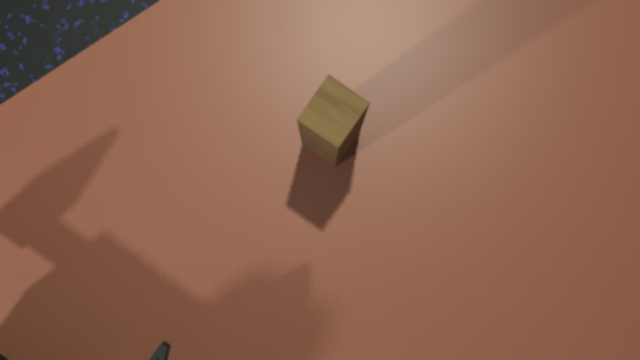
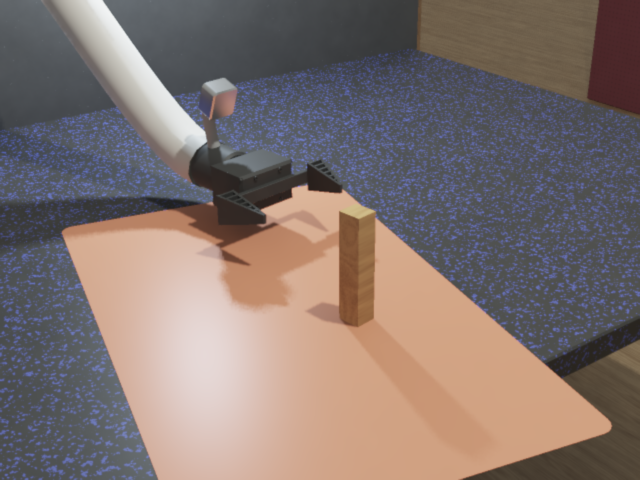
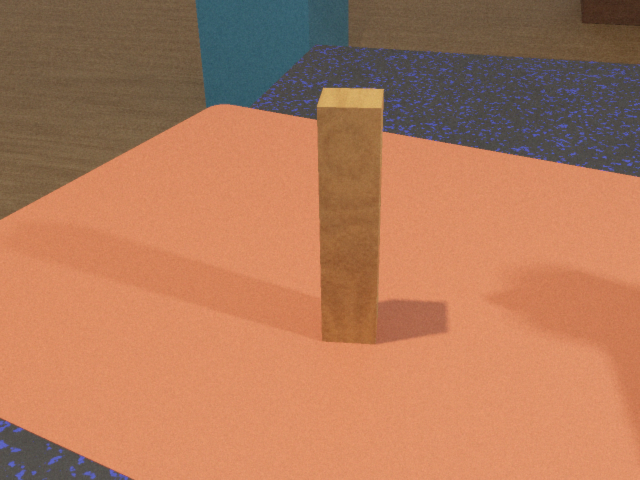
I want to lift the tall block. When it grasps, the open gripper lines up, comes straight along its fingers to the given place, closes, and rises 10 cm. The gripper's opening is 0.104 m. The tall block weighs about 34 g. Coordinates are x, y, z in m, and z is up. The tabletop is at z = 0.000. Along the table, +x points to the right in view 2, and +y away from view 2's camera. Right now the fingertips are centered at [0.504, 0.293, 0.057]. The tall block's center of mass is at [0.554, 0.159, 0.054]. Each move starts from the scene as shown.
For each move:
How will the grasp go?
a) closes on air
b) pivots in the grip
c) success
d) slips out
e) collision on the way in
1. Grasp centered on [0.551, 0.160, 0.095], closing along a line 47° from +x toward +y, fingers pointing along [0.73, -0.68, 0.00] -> c
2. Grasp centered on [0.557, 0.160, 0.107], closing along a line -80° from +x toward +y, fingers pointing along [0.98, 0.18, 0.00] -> c
